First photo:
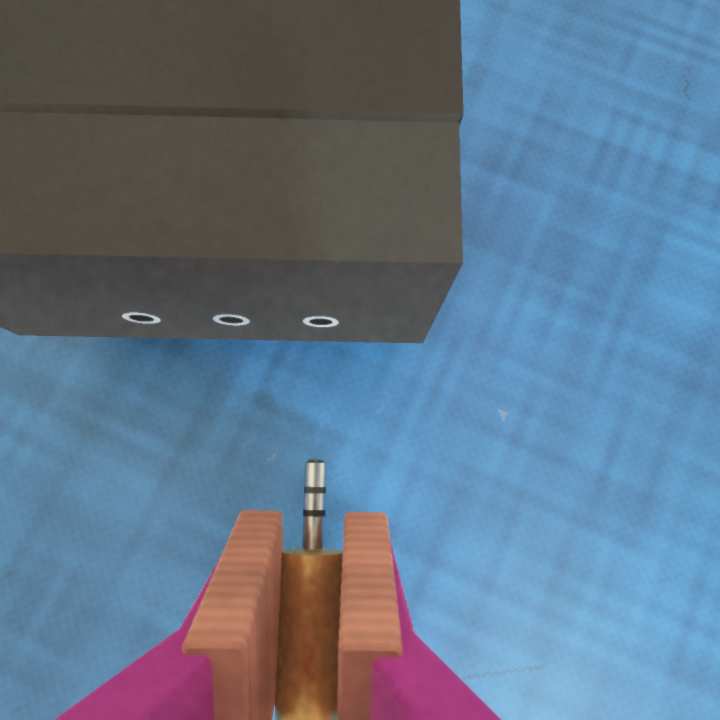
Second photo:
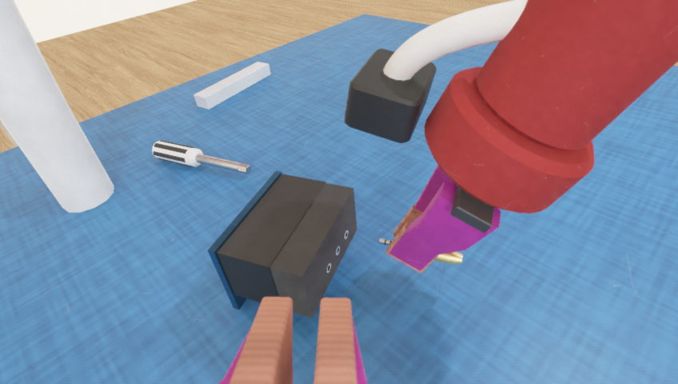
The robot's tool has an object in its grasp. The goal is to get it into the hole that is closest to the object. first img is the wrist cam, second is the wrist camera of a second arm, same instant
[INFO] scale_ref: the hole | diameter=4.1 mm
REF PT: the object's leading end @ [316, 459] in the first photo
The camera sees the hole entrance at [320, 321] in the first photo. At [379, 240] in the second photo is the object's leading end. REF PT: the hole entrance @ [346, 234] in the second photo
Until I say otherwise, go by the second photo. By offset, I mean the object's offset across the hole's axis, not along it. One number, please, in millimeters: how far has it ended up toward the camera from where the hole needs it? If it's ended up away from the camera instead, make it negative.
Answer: +1.1 mm
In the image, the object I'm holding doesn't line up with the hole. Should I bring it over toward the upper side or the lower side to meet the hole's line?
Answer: lower
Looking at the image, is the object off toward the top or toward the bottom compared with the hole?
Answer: It's off toward the top of the image.
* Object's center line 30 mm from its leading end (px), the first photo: [309, 664]
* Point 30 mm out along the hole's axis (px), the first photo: [314, 500]
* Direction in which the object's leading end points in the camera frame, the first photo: [0.02, -0.97, 0.22]
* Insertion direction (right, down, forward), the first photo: [0.02, -0.97, 0.22]
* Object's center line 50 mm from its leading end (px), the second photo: [455, 258]
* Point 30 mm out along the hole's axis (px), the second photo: [388, 244]
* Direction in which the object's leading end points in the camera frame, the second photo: [-0.92, -0.18, 0.34]
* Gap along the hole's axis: 23.7 mm
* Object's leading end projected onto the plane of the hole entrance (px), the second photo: [346, 233]
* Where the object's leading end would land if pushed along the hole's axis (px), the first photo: [320, 319]
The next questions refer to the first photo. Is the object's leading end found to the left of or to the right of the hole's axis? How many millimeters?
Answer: 0.0 mm
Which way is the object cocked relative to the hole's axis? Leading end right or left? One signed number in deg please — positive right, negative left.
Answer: 0
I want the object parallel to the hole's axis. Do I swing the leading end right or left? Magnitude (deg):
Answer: 0°
